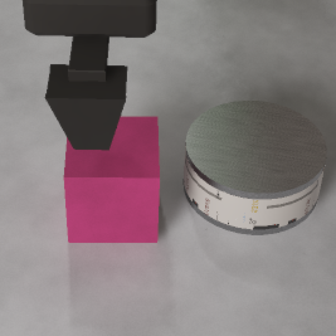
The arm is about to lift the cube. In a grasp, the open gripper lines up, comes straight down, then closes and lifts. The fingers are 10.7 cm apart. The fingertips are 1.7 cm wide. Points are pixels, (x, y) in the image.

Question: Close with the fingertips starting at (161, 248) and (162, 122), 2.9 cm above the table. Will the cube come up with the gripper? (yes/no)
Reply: yes
